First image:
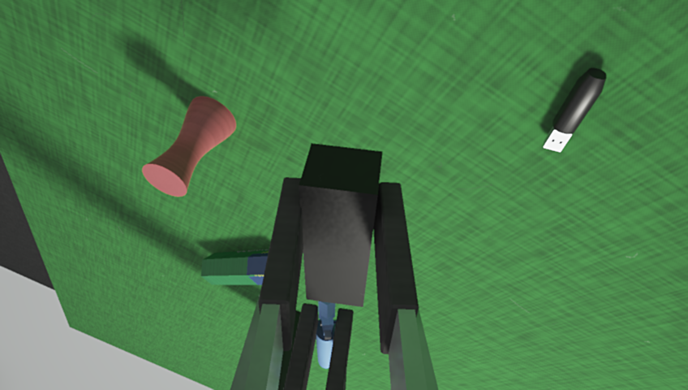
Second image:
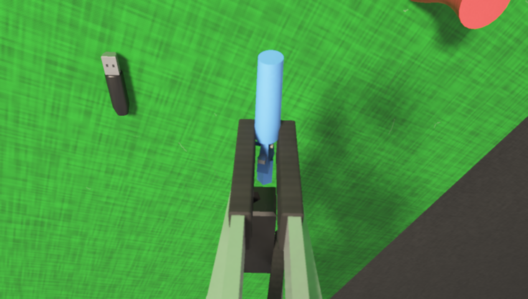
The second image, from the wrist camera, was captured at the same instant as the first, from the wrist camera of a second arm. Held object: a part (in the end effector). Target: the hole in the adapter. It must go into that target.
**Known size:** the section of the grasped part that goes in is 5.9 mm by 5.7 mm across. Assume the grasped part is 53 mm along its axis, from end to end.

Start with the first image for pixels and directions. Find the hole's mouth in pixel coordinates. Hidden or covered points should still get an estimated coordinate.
[340, 282]

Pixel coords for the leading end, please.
[326, 297]

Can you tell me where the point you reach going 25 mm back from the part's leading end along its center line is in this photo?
[326, 330]

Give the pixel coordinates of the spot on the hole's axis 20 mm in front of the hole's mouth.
[339, 312]

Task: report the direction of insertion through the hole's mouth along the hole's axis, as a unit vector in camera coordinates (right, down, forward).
[0.04, -0.68, -0.73]

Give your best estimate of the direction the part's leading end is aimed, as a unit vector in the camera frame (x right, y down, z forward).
[0.05, -0.68, -0.73]

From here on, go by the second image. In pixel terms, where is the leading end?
[264, 179]

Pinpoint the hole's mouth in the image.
[252, 196]

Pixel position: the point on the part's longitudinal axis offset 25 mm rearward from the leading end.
[267, 131]

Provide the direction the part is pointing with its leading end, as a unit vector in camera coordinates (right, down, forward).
[-0.04, 0.71, 0.70]

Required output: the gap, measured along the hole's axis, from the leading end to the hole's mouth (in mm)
11.2 mm

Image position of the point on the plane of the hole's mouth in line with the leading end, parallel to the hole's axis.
[264, 196]

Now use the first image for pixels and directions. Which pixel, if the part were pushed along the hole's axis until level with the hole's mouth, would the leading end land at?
[326, 280]

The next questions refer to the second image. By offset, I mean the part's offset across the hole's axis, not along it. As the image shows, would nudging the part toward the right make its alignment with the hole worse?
Yes

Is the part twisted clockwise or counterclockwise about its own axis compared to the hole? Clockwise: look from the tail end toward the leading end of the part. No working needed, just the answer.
clockwise

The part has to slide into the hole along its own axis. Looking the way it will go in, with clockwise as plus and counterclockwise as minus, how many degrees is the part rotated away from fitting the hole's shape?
+14°

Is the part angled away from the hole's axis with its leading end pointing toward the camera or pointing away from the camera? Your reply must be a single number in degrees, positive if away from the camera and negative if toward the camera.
0

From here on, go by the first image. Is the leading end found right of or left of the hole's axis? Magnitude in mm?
left, 4.6 mm

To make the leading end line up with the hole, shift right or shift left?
right
